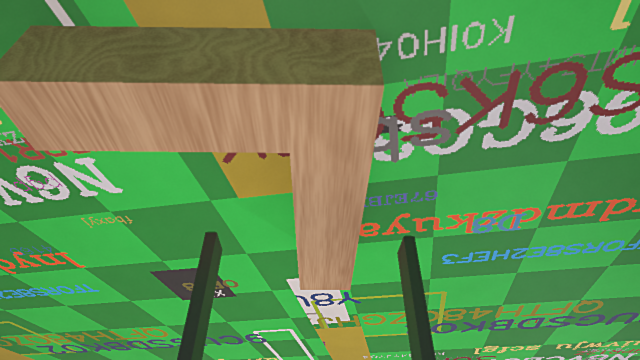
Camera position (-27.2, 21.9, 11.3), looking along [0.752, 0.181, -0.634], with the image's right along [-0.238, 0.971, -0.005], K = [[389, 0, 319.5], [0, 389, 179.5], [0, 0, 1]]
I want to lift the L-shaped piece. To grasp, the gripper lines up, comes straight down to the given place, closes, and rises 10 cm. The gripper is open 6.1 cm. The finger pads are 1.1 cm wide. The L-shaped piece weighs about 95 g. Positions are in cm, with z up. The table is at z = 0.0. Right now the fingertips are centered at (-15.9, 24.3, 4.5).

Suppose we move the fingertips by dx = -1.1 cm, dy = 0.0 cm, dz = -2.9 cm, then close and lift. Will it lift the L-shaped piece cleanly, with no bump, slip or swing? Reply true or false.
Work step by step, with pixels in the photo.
Open fingertips: (235, 155) and (402, 160)
Their height above the table: 1.7 cm
Way in: clear.
The fingers overlap it by 1.2 cm from their tips.
Width at the pads: 2.6 cm
Once gripped, the pads press on it head-on.
Weight: about 95 g
Center of mass: (275, 160), 2.1 cm horizontally from the middle of where it's gripped
The pads can hold that.
Answer: true
